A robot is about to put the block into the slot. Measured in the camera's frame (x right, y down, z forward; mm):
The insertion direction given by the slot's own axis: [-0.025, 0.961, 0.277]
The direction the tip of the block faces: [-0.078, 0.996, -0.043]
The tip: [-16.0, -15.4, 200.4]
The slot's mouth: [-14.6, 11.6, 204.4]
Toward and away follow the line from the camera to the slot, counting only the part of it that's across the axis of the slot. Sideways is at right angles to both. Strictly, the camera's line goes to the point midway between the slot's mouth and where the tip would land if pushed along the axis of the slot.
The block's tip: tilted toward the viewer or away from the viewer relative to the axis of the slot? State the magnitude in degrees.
Toward, 18 deg
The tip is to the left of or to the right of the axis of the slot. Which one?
Left
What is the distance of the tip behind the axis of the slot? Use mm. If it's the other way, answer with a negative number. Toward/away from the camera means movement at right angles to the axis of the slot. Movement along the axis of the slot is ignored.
+4
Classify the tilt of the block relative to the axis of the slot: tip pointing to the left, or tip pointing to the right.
Left
